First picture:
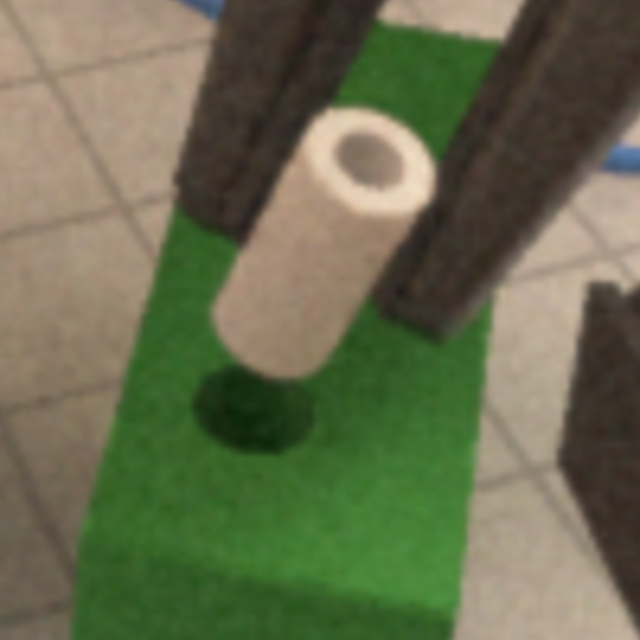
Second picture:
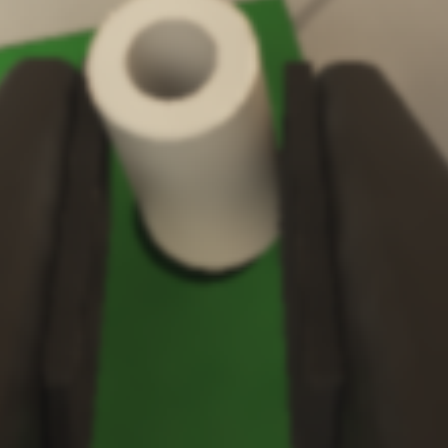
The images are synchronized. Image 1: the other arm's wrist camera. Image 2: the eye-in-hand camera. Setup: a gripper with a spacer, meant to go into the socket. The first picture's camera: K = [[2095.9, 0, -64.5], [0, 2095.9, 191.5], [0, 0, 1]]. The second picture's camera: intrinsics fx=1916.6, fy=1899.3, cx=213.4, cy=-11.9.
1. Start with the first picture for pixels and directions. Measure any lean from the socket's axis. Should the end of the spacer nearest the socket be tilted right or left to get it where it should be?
right
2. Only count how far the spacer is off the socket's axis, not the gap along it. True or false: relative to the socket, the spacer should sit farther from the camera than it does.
False
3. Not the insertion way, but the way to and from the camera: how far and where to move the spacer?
1.8 mm closer to the camera
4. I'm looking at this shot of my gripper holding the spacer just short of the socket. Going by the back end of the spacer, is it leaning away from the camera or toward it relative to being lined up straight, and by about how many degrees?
Toward the camera, 6°
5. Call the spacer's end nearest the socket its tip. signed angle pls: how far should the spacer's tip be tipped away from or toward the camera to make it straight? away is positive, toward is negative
-6°
